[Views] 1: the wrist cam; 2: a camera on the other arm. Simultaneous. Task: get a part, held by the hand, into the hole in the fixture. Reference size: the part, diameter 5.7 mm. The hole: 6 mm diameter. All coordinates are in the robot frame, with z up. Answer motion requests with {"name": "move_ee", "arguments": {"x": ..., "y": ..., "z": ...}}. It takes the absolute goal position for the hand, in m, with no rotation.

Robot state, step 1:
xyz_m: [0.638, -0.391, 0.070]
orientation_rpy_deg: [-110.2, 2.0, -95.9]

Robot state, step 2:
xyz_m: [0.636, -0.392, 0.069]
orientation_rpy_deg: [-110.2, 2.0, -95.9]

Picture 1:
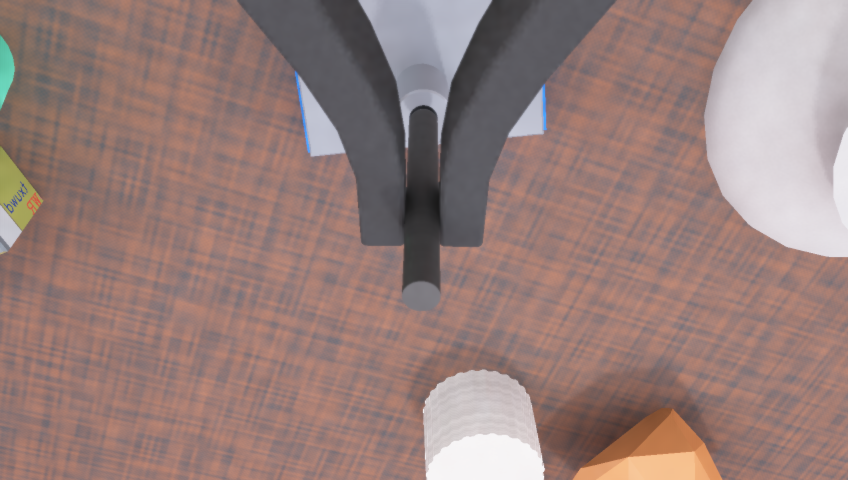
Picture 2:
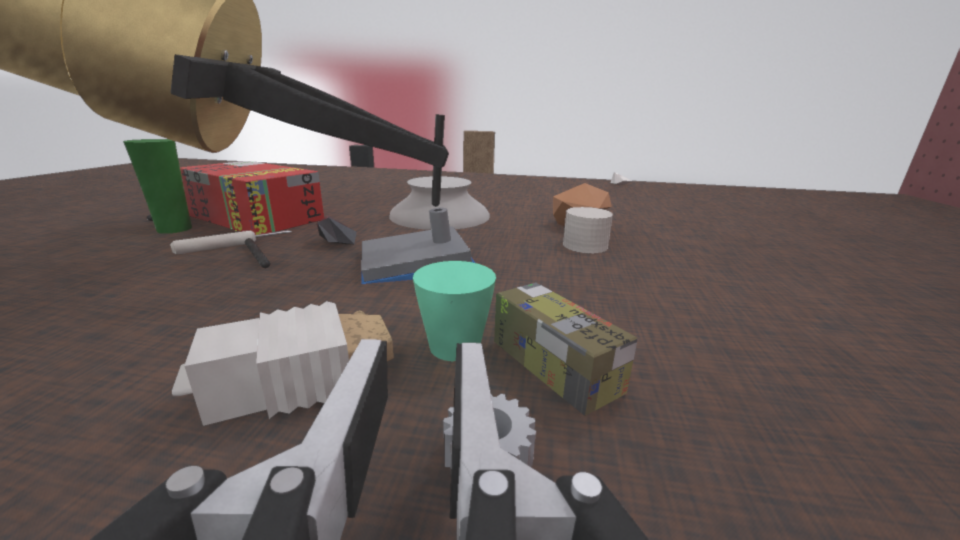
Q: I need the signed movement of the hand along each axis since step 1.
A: [-0.002, -0.001, -0.001]

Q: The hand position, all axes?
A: [0.636, -0.392, 0.069]

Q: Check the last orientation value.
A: [-110.2, 2.0, -95.9]

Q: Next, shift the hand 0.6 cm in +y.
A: {"name": "move_ee", "arguments": {"x": 0.636, "y": -0.386, "z": 0.069}}
